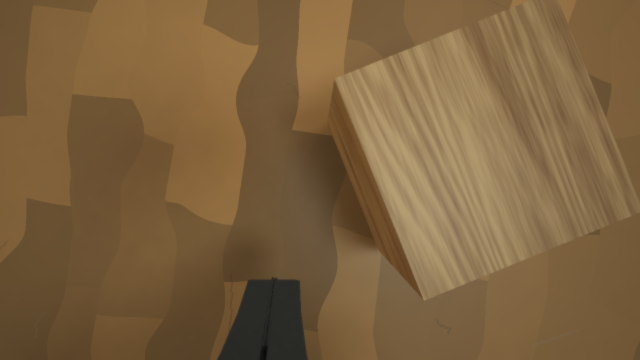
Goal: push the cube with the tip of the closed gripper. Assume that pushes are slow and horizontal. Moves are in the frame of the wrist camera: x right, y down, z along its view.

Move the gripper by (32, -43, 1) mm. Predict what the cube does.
It slides, and turns clockwise by about 15° (seen from above).
